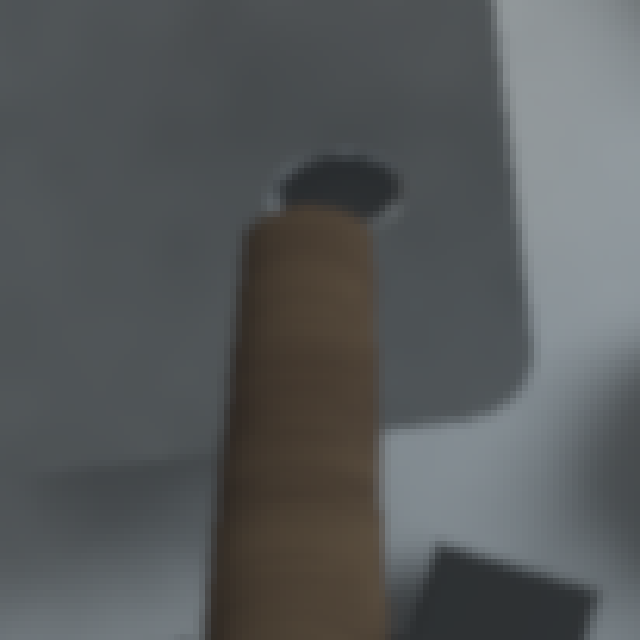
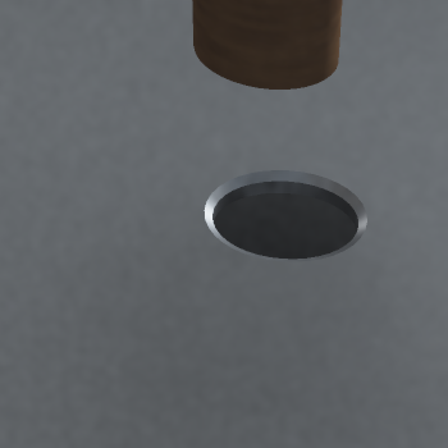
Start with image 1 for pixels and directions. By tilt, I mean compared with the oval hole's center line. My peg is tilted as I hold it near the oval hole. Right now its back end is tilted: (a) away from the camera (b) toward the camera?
a
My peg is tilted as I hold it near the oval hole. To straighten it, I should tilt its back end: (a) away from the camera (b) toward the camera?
b
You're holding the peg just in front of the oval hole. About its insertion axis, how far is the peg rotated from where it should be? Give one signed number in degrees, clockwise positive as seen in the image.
+8°
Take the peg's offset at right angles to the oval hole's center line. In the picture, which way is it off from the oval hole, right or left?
left
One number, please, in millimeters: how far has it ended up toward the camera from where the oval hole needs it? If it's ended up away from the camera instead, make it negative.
+3.6 mm
